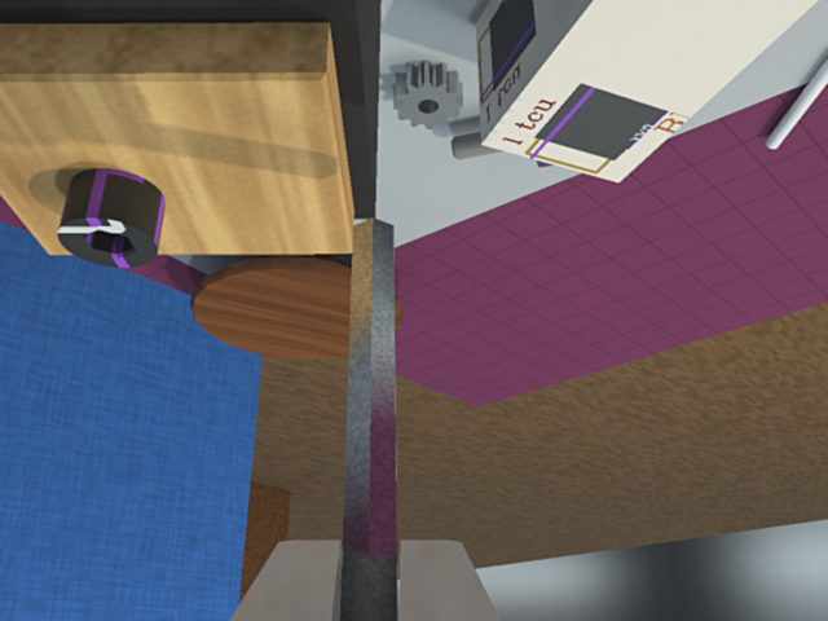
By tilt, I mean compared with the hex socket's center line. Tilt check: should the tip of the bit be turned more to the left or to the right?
left

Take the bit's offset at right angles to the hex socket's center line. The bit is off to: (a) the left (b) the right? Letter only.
b

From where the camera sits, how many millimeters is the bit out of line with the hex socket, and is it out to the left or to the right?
36 mm, to the right

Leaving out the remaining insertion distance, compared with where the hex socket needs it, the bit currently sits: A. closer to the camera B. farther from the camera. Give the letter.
A

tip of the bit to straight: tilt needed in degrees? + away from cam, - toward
-11°
